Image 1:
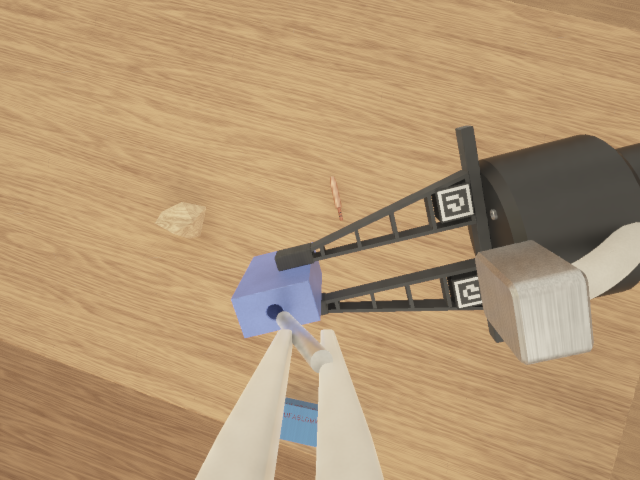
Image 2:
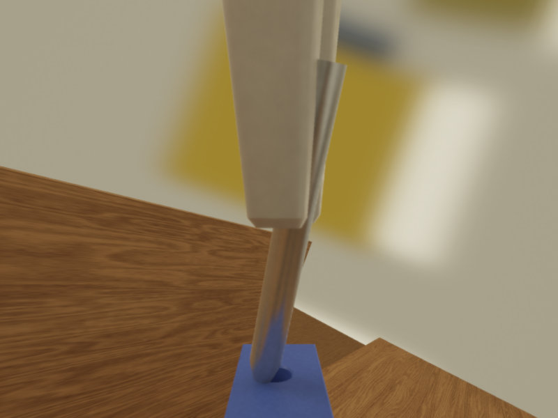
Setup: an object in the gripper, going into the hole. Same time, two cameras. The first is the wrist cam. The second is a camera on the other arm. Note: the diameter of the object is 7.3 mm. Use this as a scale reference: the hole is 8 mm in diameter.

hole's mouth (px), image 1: (275, 312)
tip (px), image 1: (282, 317)
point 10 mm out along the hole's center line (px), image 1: (272, 322)
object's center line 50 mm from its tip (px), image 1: (307, 345)
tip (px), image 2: (262, 374)
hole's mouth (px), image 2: (275, 373)
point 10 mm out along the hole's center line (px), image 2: (275, 331)
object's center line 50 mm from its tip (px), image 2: (303, 167)
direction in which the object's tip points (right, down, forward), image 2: [-0.17, 0.92, 0.35]
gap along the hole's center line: 0.11 cm
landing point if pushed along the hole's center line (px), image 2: (262, 379)
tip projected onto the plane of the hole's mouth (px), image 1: (282, 316)

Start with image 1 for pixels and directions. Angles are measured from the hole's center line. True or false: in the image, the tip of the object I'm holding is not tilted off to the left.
False

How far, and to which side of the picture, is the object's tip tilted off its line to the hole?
12° to the left

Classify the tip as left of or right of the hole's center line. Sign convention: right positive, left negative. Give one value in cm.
0.39

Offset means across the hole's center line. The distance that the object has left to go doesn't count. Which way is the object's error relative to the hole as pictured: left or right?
Right

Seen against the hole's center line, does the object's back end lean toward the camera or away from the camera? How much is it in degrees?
toward, 18°

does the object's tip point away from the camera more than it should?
yes

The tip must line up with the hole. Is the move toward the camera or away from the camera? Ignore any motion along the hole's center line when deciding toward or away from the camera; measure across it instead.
toward

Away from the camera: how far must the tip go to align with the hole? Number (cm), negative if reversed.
-0.11

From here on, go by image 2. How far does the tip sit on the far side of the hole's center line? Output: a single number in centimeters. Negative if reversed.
-0.28
